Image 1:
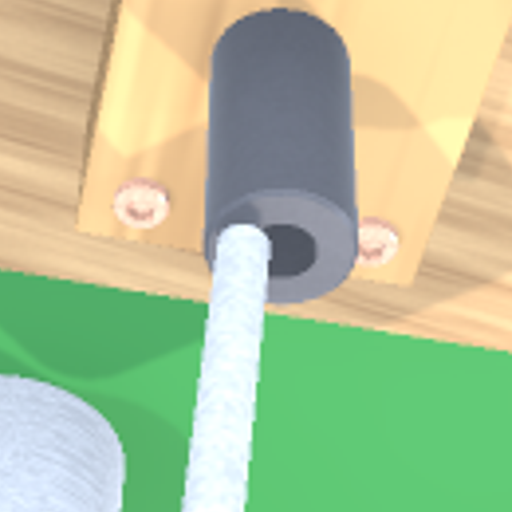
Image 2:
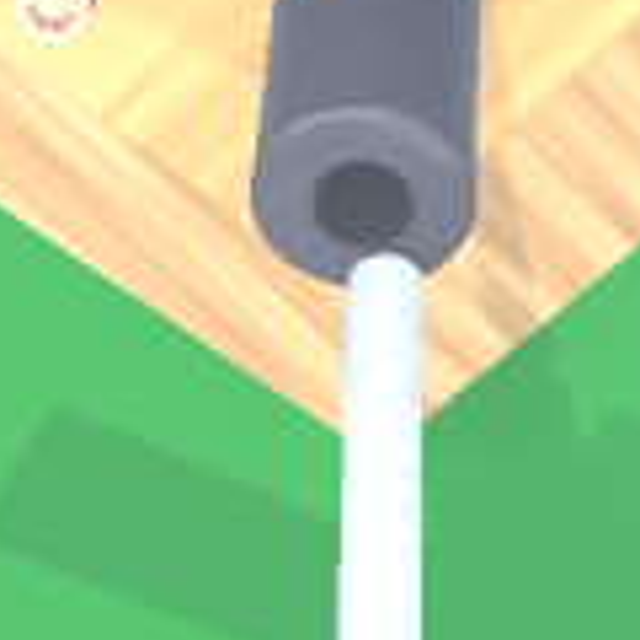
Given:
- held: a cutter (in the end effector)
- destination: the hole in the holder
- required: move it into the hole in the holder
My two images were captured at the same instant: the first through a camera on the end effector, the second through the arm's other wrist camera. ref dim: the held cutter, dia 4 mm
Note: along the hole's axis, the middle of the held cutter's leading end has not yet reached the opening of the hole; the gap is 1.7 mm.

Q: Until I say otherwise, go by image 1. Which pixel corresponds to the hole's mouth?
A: [281, 251]
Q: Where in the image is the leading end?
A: [244, 241]
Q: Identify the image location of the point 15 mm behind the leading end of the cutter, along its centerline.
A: [229, 374]
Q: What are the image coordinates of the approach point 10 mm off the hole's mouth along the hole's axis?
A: [281, 341]
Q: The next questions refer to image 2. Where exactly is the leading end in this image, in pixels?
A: [385, 277]
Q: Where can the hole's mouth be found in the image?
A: [362, 205]
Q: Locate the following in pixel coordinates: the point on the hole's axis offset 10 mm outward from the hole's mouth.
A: [354, 326]
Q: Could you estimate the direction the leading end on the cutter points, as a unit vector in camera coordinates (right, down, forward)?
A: [-0.01, -0.73, 0.68]
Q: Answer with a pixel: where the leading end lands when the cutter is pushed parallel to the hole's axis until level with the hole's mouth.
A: [387, 258]
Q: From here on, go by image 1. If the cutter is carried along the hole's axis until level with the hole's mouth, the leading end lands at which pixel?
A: [244, 227]
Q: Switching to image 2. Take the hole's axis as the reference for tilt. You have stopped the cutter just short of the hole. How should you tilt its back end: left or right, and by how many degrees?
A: Left, 2°
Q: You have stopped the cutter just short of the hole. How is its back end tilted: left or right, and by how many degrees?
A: Right, 2°
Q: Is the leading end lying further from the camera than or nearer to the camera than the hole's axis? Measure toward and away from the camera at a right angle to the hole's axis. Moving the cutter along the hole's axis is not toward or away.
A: Further
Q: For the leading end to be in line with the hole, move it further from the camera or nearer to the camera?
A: Nearer
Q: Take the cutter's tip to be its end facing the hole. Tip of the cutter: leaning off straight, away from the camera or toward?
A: Toward
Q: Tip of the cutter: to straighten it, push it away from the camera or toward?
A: Away
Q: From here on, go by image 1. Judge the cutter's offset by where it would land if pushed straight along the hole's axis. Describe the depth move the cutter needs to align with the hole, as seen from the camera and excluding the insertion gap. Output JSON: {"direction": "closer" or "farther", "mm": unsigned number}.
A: {"direction": "farther", "mm": 2.5}
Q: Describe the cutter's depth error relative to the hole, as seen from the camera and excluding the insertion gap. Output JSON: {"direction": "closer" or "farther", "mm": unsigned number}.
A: {"direction": "closer", "mm": 2.5}
